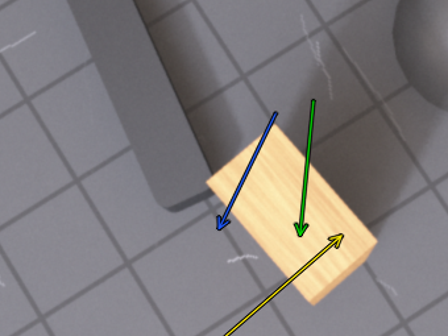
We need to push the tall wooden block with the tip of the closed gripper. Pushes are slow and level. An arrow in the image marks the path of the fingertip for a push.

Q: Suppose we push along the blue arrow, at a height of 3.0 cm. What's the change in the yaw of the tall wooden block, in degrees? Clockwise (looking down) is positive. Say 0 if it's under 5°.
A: -52
